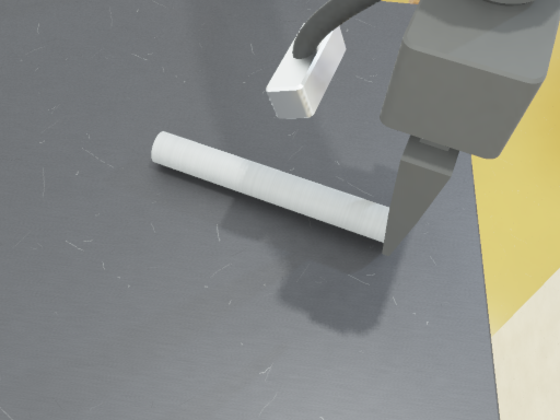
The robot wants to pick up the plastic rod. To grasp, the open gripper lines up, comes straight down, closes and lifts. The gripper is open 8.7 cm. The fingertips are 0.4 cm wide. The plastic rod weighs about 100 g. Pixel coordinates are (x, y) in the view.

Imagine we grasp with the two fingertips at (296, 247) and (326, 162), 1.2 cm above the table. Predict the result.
It's held firmly, and lifts cleanly.
